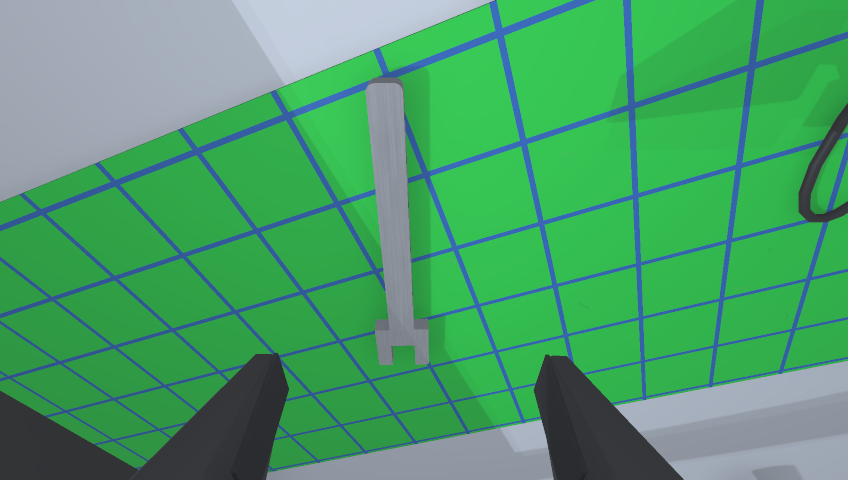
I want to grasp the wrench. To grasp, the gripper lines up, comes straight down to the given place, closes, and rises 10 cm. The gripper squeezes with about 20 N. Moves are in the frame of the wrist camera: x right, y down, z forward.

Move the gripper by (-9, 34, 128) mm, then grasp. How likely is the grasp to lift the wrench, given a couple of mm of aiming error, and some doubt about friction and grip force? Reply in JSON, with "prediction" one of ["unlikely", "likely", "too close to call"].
{"prediction": "likely"}
